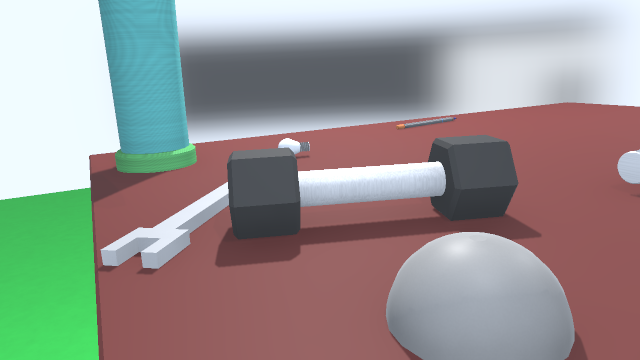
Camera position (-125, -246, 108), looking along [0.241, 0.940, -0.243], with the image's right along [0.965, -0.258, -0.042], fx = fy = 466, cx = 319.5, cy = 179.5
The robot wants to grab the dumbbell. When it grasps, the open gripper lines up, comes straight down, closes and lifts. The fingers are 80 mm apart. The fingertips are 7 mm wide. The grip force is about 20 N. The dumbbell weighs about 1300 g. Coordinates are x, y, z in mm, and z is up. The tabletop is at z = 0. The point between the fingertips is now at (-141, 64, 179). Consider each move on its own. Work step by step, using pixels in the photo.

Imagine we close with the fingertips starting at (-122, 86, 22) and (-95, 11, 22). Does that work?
Open fingertips: (208, 192) and (261, 219)
Their height above the table: 22 mm
Way in: clear.
The fingers overlap it by 31 mm from their tips.
They meet a corner or a slope.
That's too steep for friction to hold.
Answer: No.

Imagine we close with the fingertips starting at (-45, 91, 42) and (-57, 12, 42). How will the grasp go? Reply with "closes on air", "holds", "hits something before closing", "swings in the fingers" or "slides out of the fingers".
Open fingertips: (310, 154) and (323, 179)
Their height above the table: 42 mm
Way in: clear.
Between the pads: nothing. They close 4 mm short of it.
Answer: closes on air

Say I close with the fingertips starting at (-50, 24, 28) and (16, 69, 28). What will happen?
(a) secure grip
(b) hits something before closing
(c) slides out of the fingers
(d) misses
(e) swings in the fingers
Open fingertips: (329, 194) and (397, 169)
Their height above the table: 28 mm
Way in: clear.
The fingers overlap it by 10 mm from their tips.
They meet a corner or a slope.
That's too steep for friction to hold.
Answer: c

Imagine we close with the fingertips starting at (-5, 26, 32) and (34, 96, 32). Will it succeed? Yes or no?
Open fingertips: (395, 181) and (404, 156)
Their height above the table: 32 mm
Way in: clear.
The fingers overlap it by 7 mm from their tips.
They meet a corner or a slope.
That's too steep for friction to hold.
Answer: No

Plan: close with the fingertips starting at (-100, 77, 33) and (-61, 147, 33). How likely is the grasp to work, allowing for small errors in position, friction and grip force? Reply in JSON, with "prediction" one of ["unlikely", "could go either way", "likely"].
Open fingertips: (240, 176) and (277, 154)
Their height above the table: 33 mm
Way in: a finger hits the dumbbell at (242, 152).
Answer: {"prediction": "unlikely"}
